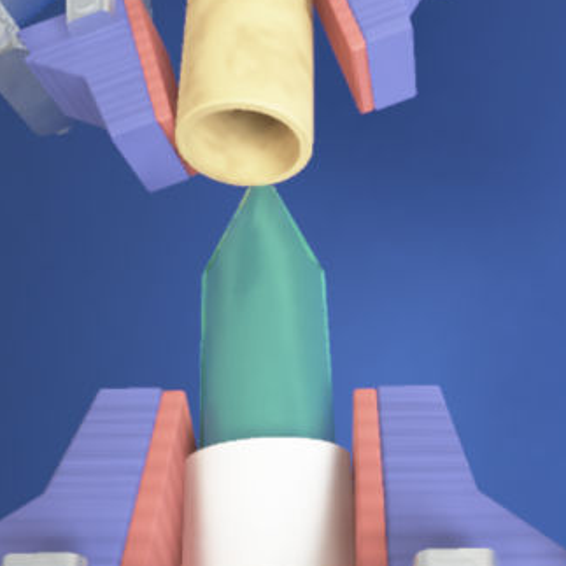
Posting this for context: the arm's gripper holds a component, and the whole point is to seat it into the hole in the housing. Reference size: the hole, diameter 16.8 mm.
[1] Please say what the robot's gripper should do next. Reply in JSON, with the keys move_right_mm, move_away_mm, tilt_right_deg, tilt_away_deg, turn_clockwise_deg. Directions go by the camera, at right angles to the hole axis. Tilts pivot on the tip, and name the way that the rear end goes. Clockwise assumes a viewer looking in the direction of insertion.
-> {"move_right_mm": -2.7, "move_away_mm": 6.9, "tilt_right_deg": -3, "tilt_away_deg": 4, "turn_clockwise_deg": 0}
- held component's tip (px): (261, 192)
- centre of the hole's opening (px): (244, 147)
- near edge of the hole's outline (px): (245, 109)
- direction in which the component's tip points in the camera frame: [-0.07, -0.91, 0.42]
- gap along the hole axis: 12.1 mm
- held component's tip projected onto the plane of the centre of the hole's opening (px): (264, 118)
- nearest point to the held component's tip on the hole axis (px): (240, 218)
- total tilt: 5°
